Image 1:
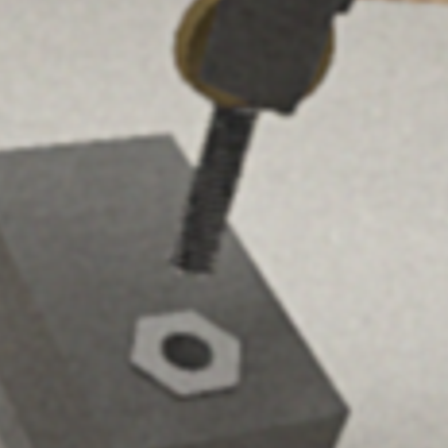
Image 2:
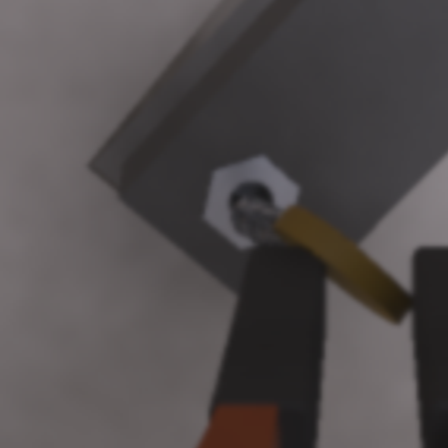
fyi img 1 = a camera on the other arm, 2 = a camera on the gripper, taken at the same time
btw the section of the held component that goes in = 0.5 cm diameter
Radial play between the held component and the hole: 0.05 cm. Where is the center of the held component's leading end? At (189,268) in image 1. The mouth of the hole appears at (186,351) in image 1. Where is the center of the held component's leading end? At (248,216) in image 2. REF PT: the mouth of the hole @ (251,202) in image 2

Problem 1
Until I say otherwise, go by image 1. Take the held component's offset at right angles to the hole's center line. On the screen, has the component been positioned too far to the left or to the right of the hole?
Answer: It has been positioned too far to the left.
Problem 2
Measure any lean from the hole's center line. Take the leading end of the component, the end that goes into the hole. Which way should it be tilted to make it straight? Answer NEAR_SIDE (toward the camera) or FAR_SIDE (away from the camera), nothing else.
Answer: FAR_SIDE
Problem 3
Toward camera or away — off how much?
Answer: 0.8 mm toward the camera.
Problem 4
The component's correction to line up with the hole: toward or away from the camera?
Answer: Away
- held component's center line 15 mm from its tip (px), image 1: (230,129)
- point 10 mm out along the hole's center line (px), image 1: (208,282)
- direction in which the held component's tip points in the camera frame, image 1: [-0.28, 0.91, 0.31]
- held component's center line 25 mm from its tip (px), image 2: (351,268)
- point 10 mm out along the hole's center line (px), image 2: (257,227)
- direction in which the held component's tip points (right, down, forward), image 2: [-0.50, -0.26, 0.83]
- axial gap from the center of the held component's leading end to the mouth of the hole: 11.7 mm
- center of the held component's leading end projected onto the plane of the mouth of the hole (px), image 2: (241,187)
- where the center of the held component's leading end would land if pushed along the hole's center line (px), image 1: (164,350)
